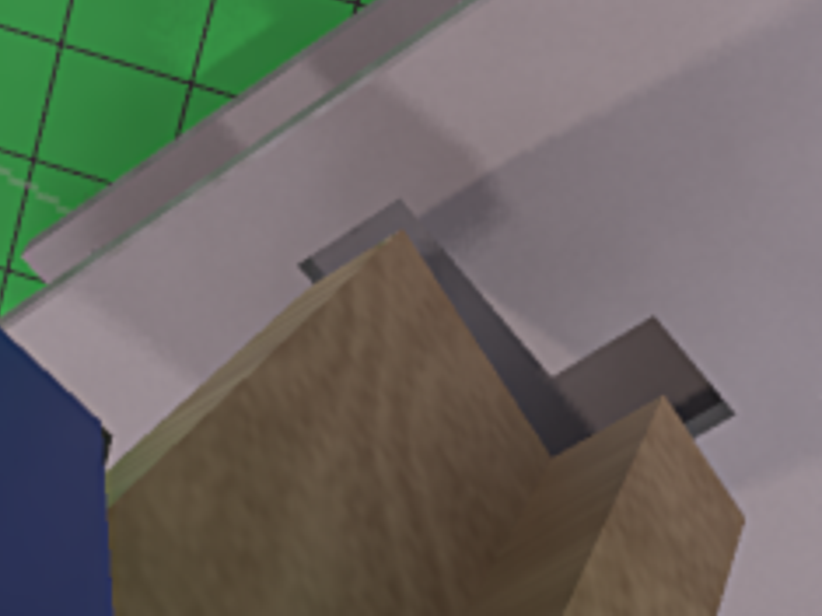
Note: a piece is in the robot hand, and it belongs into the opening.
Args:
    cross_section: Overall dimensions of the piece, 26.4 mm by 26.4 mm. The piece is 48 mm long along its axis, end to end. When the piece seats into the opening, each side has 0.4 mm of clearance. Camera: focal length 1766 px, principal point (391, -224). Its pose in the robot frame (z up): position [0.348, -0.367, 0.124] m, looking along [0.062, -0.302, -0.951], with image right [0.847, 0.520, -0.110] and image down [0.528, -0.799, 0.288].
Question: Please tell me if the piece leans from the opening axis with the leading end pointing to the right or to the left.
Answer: right

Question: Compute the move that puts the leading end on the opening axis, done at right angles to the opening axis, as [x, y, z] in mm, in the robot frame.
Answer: [0.7, -2.1, 0.0]

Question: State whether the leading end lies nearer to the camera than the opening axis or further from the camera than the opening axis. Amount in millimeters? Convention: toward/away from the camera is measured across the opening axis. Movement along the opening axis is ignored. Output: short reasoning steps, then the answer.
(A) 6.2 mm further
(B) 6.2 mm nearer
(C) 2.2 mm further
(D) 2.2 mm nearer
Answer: Leading end at (463, 431), opening at (466, 370)
Gap along the axis ≈ 9.6 mm
Pushed straight in, it lands at (473, 344)
Its miss has a component of 26.2 px nearer to the camera
Scale that way ≈ 12.05 px/mm
Offset = 26.2 / 12.05 = 2.2 mm
Answer: D

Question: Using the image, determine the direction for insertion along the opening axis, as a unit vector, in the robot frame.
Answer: [0.00, 0.00, -1.00]

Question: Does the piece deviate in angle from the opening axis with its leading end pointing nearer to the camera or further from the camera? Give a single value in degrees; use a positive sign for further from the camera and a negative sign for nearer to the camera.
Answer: +12

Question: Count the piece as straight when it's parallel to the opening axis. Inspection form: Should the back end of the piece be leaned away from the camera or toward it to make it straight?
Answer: The back end should be leaned 12° away from the camera.

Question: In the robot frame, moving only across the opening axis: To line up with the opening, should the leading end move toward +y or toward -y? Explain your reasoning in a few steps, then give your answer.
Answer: Move to the right ≈ -0.3 mm, along [0.89, 0.45, 0.00]
Move further from the camera ≈ 2.2 mm, along [0.45, -0.89, 0.00]
y: -0.3 × 0.45 + 2.2 × -0.89 = -2.1 mm
Answer: -y

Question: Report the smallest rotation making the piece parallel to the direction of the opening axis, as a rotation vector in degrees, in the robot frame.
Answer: [4, 18, 0]
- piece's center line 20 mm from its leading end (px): (360, 580)
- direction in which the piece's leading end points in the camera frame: [0.32, -0.06, 0.94]
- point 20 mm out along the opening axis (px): (443, 570)
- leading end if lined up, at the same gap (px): (456, 458)
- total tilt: 18 deg
